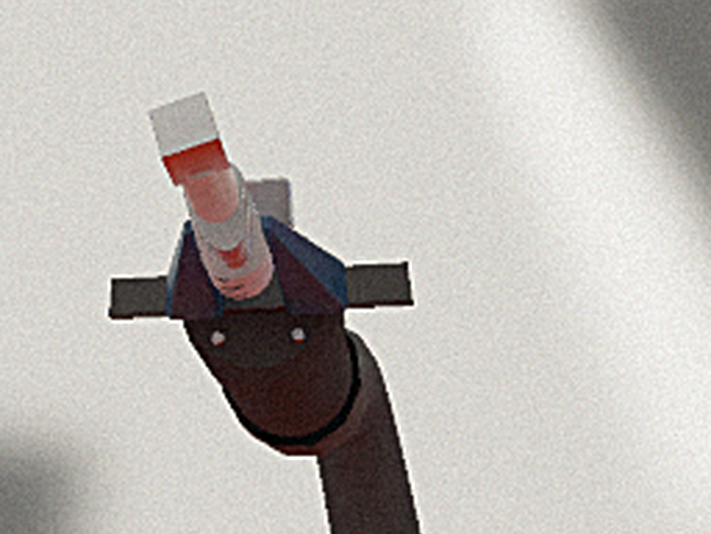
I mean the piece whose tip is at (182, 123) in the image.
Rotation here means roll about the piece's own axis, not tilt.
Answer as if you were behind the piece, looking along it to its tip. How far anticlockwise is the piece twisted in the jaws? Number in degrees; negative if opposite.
-16
